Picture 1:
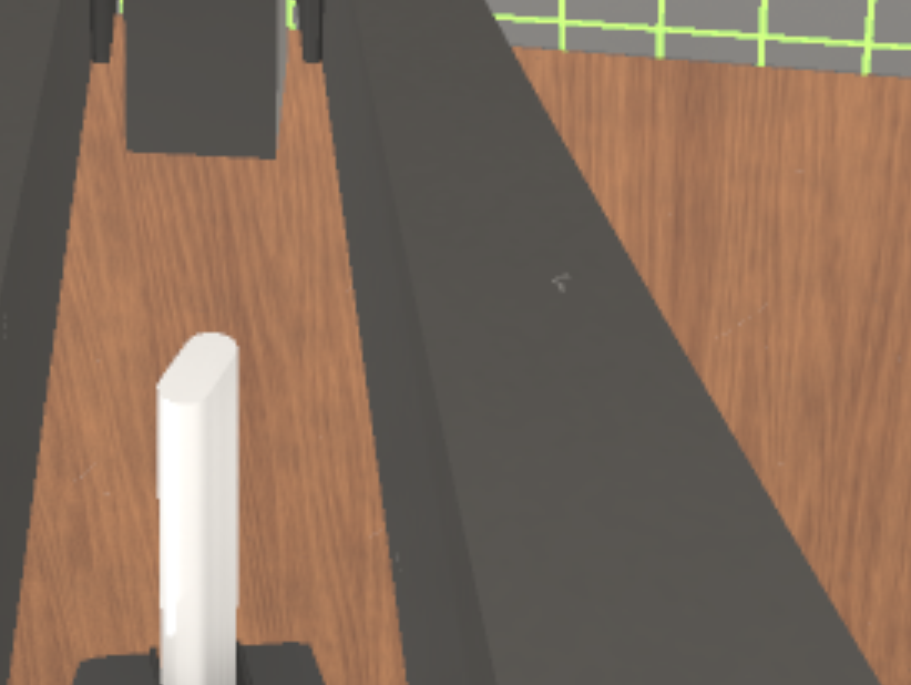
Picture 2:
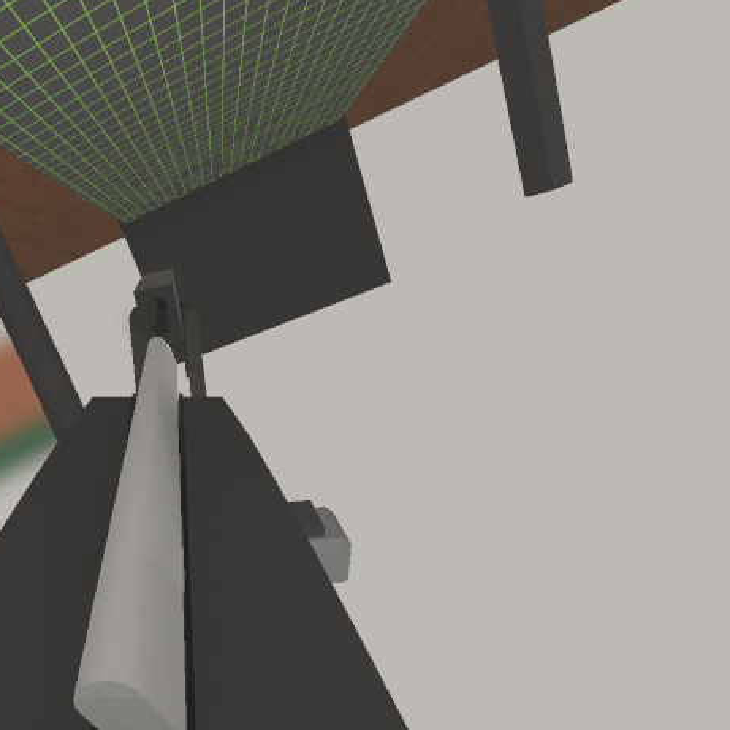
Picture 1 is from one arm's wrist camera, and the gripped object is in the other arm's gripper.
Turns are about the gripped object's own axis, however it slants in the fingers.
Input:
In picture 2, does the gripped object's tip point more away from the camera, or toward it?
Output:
away

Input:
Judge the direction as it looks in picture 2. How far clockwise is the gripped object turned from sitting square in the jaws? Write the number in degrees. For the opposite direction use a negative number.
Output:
-29
